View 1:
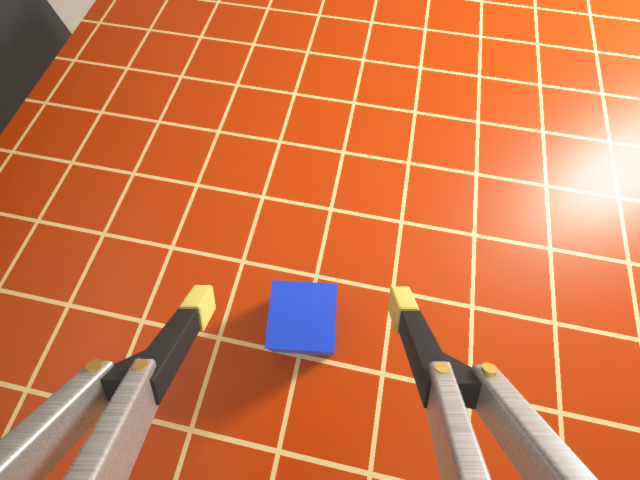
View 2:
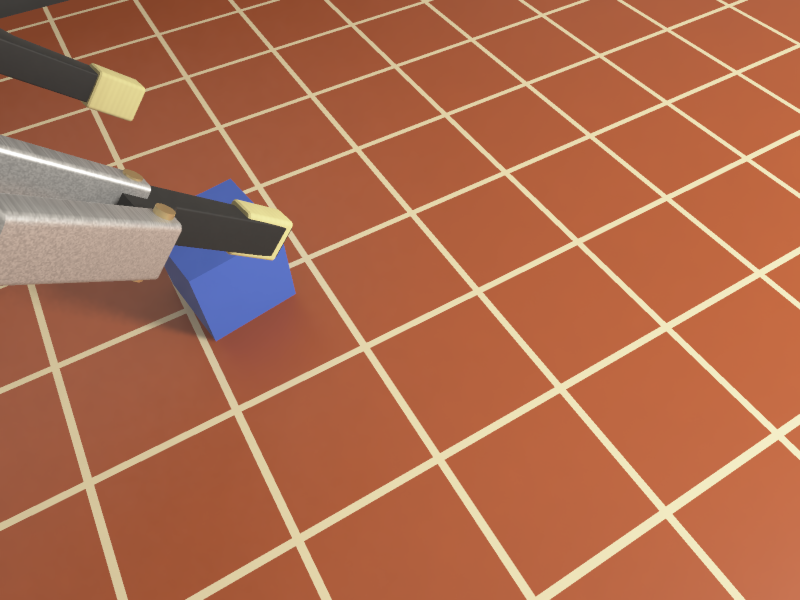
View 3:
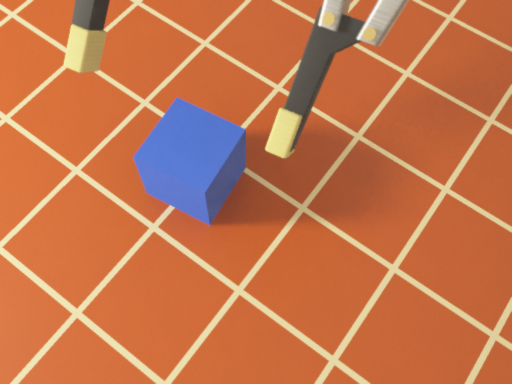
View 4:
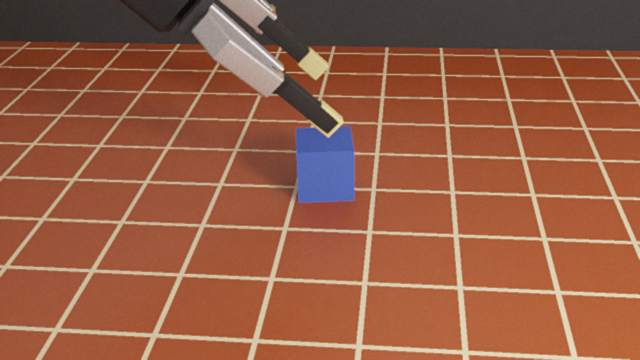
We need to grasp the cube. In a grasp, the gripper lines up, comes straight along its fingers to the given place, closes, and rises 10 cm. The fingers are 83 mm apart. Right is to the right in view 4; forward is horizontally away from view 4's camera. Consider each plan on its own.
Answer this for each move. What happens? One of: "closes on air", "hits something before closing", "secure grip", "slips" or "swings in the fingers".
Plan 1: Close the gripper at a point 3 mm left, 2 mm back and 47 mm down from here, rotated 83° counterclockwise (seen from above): secure grip
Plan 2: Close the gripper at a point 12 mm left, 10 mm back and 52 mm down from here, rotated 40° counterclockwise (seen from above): slips
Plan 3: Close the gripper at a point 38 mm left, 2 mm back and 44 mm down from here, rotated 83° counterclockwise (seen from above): hits something before closing
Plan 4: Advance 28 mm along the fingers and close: closes on air
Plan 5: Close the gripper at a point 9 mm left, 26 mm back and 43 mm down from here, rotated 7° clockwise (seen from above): hits something before closing
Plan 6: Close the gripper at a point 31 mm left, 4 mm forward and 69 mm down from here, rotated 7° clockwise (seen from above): hits something before closing
